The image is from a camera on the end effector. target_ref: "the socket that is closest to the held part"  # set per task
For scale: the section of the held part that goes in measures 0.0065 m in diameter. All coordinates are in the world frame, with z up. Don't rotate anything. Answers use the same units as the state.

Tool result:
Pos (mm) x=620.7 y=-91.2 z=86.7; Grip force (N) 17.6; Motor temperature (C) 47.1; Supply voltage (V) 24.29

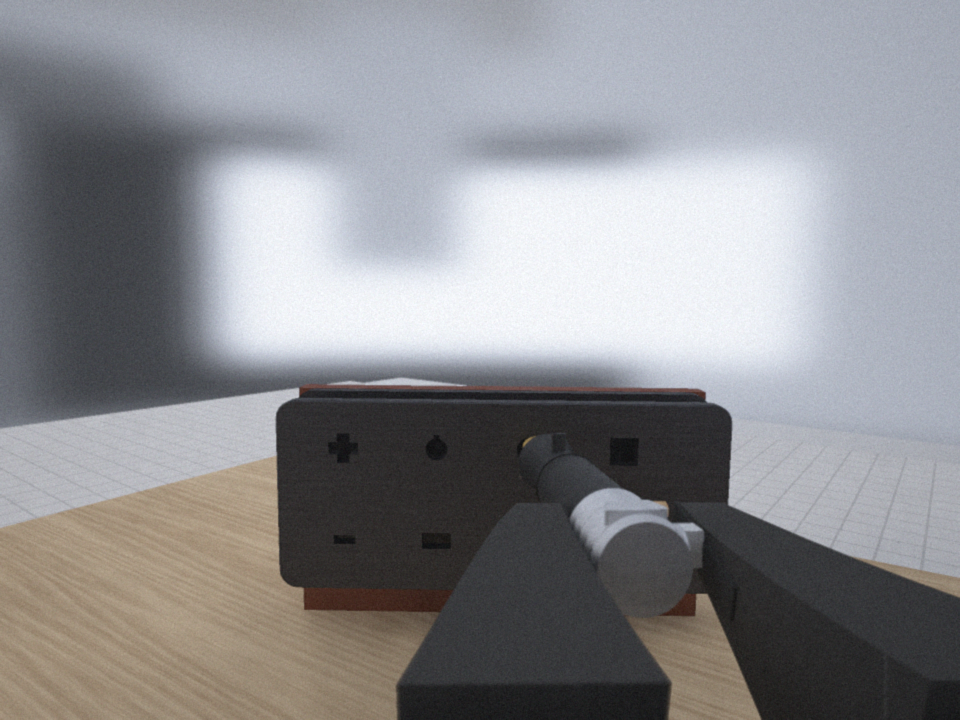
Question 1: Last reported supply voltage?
24.29 V
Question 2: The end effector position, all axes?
x=620.7 y=-91.2 z=86.7
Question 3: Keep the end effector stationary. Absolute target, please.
x=620.7 y=-91.2 z=86.7
